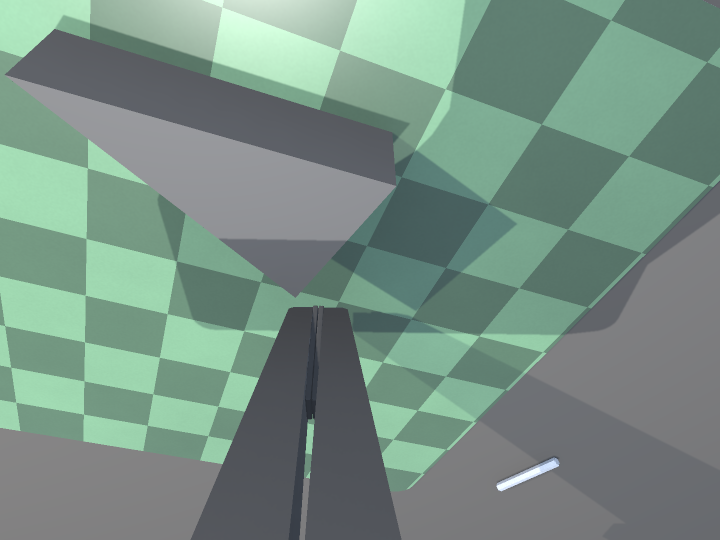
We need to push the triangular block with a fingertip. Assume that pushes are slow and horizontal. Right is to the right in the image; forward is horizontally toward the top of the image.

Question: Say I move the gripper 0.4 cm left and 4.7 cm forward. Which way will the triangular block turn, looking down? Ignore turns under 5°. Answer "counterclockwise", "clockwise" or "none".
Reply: counterclockwise

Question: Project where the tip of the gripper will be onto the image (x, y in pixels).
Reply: (288, 181)
